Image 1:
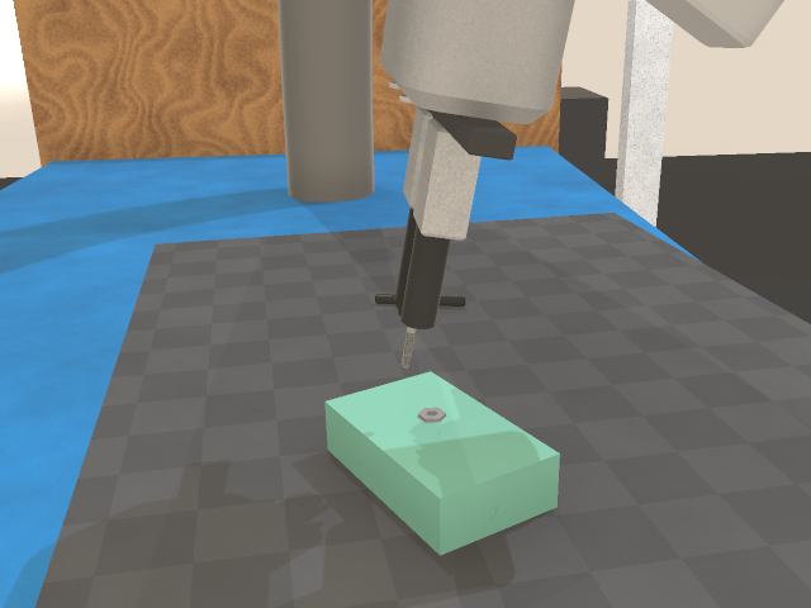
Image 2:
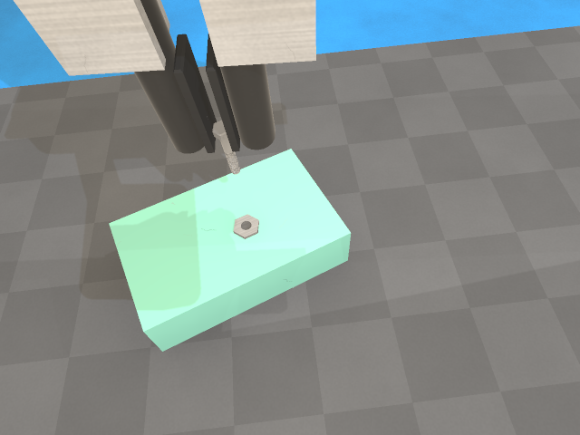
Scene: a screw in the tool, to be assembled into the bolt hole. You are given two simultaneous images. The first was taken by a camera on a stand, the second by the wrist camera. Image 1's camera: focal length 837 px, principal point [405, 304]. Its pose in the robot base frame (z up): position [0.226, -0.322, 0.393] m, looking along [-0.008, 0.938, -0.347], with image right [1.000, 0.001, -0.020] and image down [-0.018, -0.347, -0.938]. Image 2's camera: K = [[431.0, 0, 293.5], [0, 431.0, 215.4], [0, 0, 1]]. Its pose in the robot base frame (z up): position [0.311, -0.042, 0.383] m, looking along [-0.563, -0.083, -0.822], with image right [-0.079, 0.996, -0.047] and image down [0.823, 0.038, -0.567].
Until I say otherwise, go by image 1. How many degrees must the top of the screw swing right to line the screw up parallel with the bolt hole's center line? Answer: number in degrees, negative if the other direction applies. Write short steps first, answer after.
Tip at [405, 366]
10 mm back along its center line: [410, 337]
If it were straight, that would be at [404, 337]
The difference has a component of 5.5 px right
At about 3.1 px/mm, that's 5.5 / 3.1 = 1.8 mm
Its top leans asin(1.8 / 10) = 10° that way, so its tip points left
Answer: -10
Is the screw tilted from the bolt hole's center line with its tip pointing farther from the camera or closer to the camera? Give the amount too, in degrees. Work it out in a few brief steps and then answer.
If it were straight, the screw would be seen about 65° from end-on
It's seen about 66° from end-on
Its top leans 66 - 65 = 1° farther from the camera, so its tip points closer to the camera
Answer: 1 degree closer
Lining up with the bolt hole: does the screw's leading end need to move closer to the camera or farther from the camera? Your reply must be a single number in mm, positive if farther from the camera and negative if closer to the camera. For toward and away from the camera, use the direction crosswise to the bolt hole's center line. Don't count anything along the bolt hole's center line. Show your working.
Image 1: tip at [405, 366], bolt hole at [432, 413]
Image 2: tip at [235, 170], bolt hole at [246, 225]
Let g be the gap along the axis, d the offset away from image 1's camera, and s the offset to the right in image 1
s ≈ -8.7 mm
In image 1 it looks 15.3 mm out along the axis: 0.88 g + 0.47 d + 0.01 s = 15.3
In image 2 it looks 1.1 mm across the axis (right is positive): 0.94 d - 0.34 s = 1.1
Solving: g = 18.5 mm, d = -2.0 mm
Answer: 2.0
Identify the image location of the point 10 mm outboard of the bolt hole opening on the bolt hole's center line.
[431, 386]
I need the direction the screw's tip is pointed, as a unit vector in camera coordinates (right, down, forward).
[-0.16, 0.93, 0.33]
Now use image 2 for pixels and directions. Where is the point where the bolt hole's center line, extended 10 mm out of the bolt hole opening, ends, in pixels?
[241, 208]
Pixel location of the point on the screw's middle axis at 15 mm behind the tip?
[226, 144]
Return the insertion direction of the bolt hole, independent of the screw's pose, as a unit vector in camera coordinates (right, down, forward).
[0.05, 0.57, 0.82]
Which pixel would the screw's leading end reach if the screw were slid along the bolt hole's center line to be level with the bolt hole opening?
[244, 204]
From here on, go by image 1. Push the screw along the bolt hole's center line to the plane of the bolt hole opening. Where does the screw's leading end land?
[406, 416]
